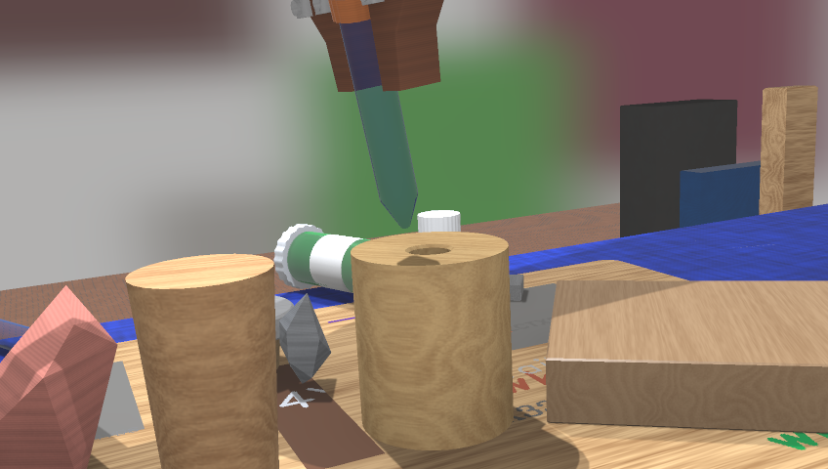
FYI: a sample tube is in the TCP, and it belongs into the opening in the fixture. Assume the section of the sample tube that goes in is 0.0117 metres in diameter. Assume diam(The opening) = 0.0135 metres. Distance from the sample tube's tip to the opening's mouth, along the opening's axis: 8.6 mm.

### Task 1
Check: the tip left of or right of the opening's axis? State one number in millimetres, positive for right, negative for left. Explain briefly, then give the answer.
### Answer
Tip at (405, 226), opening at (429, 249)
Gap along the axis ≈ 8.6 mm
Pushed straight in, it lands at (406, 253)
Its miss has a component of 23.0 px left
Scale that way ≈ 3.24 px/mm
Offset = 23.0 / 3.24 = 7.1 mm
=> -7.1
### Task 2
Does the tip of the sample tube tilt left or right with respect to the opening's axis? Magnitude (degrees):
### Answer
8° right
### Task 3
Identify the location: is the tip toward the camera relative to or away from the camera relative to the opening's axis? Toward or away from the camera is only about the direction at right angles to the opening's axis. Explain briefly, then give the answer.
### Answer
Tip at (405, 226), opening at (429, 249)
Gap along the axis ≈ 8.6 mm
Pushed straight in, it lands at (406, 253)
Its miss has a component of 3.1 px toward the camera
Scale that way ≈ 0.7 px/mm
Offset = 3.1 / 0.7 = 4.4 mm
=> Toward
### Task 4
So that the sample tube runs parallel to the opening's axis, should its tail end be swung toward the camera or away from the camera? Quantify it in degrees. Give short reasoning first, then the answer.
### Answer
If it were straight, the sample tube would be seen about 79° from end-on
It's seen about 61° from end-on
Its tail end leans 79 - 61 = 18° toward the camera, so its tip points away from the camera
=> 18° away
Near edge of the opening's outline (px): (430, 254)
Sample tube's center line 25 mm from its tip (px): (389, 152)
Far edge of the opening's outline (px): (429, 244)
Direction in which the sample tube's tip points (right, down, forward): [0.18, 0.85, 0.50]
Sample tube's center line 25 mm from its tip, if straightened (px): (400, 143)
